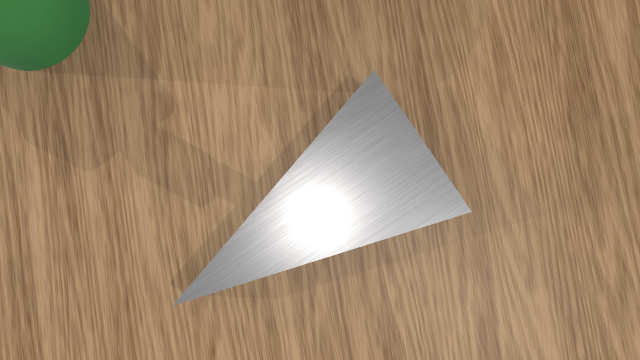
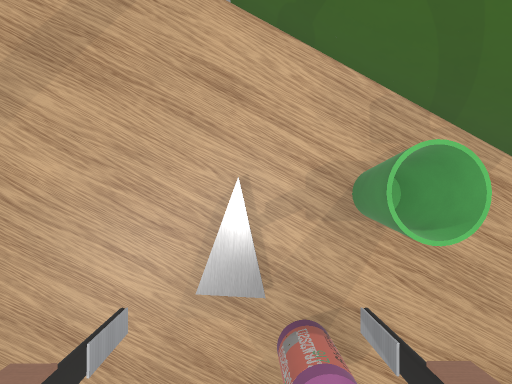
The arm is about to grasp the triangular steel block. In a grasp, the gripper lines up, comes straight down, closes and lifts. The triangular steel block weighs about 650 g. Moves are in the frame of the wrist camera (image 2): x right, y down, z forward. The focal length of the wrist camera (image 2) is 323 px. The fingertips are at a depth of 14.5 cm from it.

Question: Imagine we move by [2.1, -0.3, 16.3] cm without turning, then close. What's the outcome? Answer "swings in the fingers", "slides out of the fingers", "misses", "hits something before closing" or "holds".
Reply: hits something before closing

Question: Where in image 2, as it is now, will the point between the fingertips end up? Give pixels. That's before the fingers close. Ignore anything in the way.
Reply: [273, 249]

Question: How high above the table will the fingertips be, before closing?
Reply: 1.1 cm
